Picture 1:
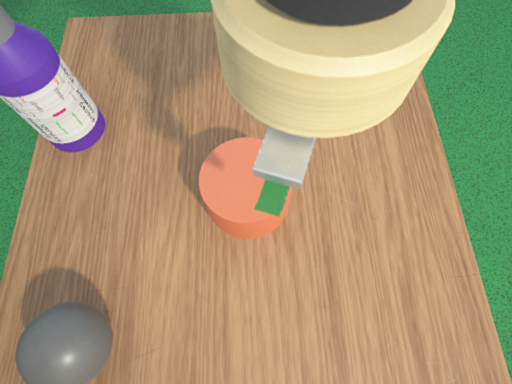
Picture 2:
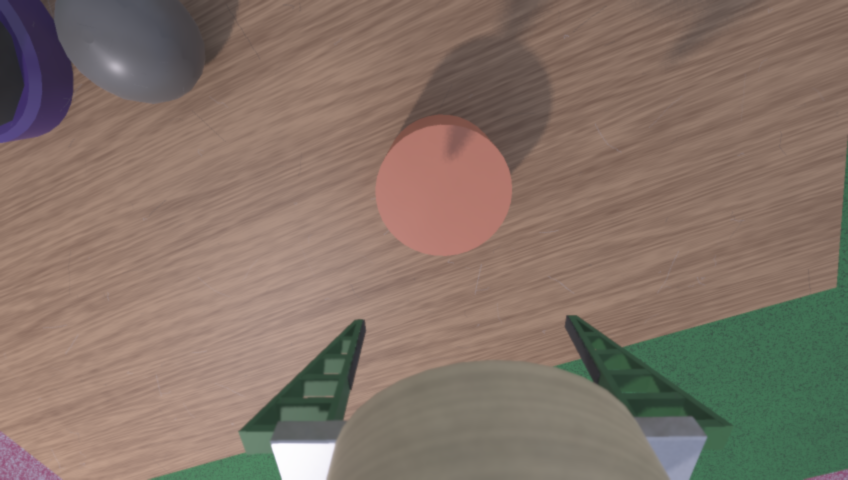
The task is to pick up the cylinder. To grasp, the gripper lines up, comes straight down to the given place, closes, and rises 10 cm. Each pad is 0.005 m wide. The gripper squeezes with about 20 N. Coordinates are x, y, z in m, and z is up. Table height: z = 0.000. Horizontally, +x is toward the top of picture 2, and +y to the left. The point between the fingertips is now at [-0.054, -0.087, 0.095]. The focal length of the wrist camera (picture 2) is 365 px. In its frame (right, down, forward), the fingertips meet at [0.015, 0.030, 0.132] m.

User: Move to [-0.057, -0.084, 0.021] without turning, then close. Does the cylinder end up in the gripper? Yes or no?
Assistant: No
